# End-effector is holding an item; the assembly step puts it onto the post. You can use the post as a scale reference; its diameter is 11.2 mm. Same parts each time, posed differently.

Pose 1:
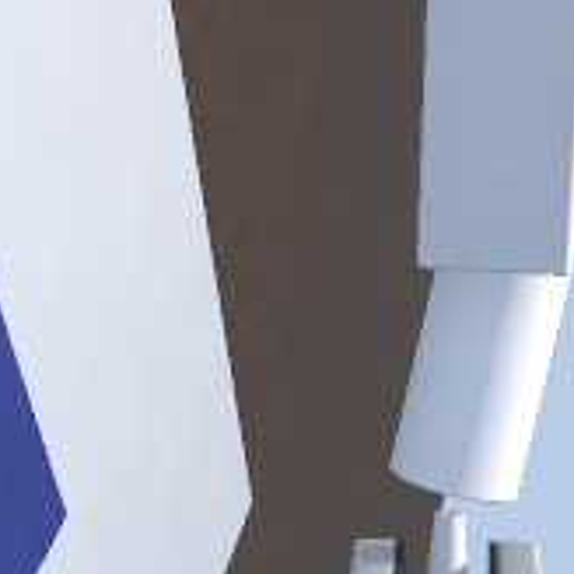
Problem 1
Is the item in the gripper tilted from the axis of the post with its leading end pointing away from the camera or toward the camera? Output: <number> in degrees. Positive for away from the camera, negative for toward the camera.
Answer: -3
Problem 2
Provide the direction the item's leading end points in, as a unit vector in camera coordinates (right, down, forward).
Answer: [-0.23, 0.97, 0.08]

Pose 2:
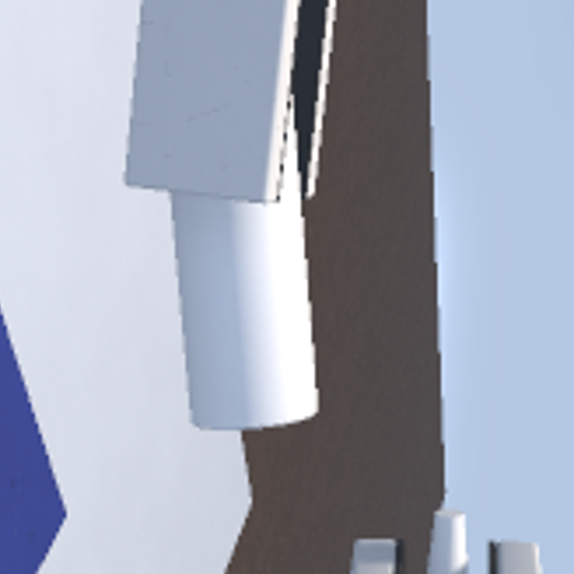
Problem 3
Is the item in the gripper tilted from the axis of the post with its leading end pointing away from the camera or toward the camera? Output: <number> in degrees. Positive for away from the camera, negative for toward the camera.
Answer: -2
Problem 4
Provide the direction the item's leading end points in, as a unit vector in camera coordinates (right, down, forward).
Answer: [0.07, 0.99, 0.10]

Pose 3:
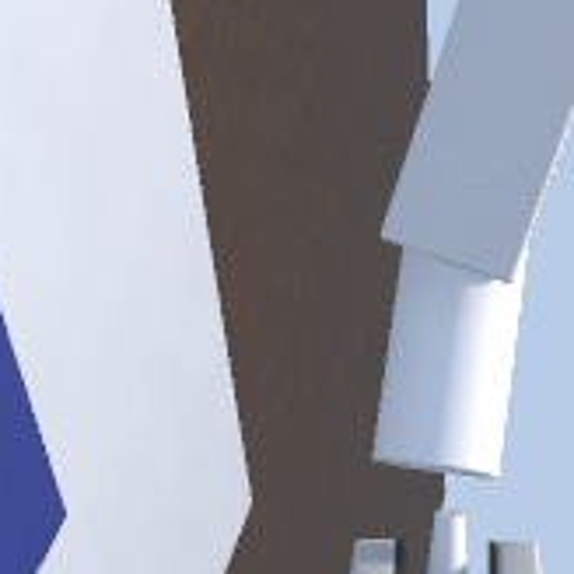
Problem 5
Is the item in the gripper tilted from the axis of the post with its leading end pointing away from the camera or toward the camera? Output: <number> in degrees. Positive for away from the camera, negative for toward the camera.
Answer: -18
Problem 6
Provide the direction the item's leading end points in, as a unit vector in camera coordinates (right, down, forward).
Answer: [-0.14, 0.98, -0.17]

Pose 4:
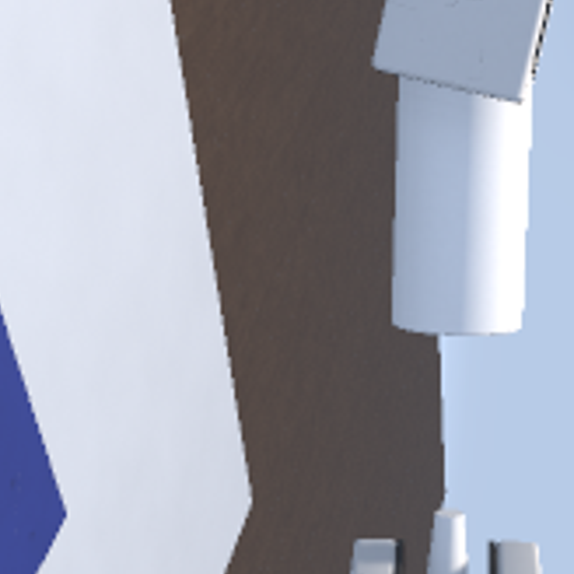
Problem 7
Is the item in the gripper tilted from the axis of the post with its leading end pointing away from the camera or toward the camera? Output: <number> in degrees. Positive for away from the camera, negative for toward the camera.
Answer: 0
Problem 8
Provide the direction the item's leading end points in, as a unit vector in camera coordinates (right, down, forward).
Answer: [-0.03, 0.99, 0.13]

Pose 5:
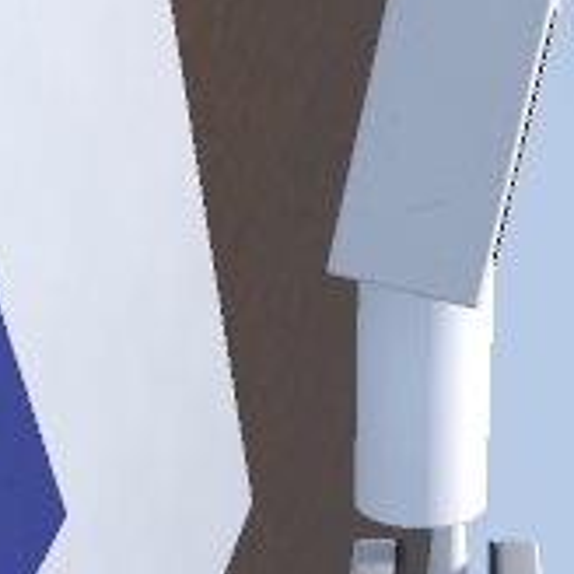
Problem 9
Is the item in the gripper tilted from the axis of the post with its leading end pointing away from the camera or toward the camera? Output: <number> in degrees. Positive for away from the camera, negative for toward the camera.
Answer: +5
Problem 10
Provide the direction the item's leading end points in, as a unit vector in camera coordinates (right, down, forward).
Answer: [-0.03, 0.98, 0.22]

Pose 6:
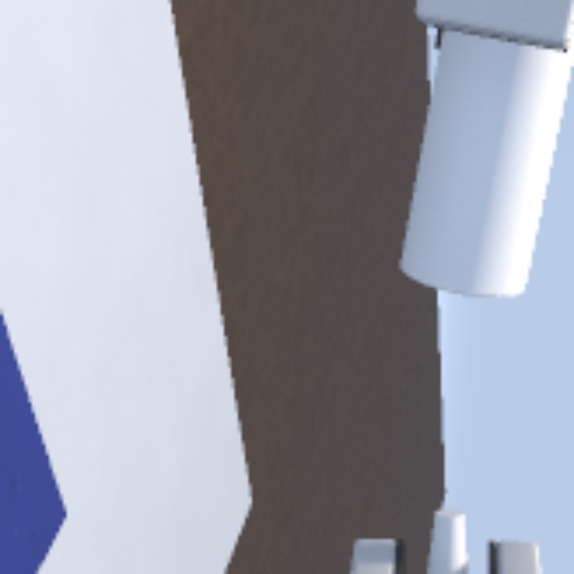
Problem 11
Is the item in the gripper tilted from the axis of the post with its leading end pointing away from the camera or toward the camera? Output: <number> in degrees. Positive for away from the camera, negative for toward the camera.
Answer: +8
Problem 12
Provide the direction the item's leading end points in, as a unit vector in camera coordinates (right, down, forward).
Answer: [-0.18, 0.95, 0.27]

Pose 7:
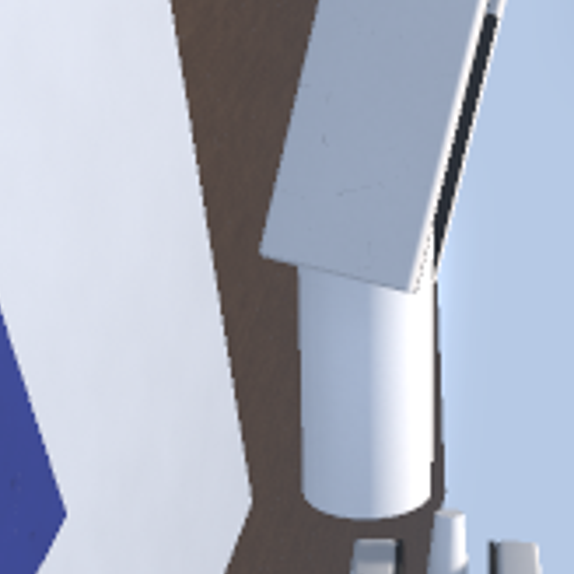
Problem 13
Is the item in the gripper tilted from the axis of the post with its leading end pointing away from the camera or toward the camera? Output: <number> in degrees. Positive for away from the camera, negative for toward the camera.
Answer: +9
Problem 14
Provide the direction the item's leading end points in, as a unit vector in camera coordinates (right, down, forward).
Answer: [-0.01, 0.96, 0.29]

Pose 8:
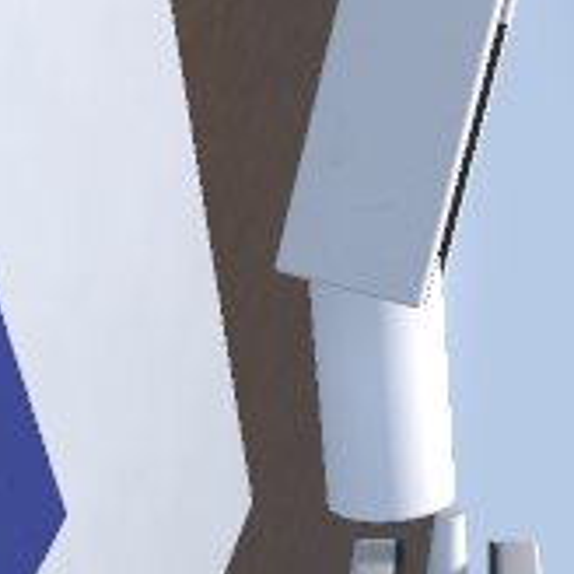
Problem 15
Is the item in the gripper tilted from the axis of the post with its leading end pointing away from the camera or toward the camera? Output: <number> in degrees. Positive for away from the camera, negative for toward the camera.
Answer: +3
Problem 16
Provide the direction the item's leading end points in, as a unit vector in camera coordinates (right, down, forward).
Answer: [0.06, 0.98, 0.19]
